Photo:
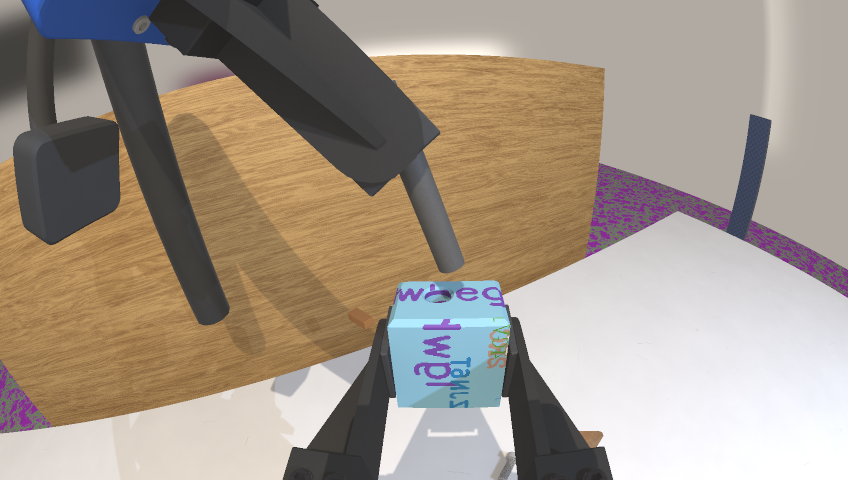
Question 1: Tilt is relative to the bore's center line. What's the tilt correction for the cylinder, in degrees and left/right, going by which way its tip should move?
18.2° left
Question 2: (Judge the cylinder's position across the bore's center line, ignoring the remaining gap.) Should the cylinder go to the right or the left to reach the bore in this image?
The left
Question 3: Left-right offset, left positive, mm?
-4.3 mm
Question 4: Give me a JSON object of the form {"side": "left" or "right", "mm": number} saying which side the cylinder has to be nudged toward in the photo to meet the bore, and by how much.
{"side": "left", "mm": 4.3}
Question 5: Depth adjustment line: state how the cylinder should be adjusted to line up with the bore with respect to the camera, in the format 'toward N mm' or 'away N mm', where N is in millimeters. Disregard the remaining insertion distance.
away 4.1 mm
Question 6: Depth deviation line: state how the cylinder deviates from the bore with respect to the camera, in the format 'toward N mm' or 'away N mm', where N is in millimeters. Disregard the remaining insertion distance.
toward 4.1 mm
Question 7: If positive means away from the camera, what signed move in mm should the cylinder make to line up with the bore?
+4.1 mm
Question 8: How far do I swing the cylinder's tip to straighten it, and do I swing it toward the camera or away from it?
3.1°, toward the camera
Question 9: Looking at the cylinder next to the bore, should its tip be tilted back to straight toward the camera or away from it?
Its tip should be tilted back toward the camera.
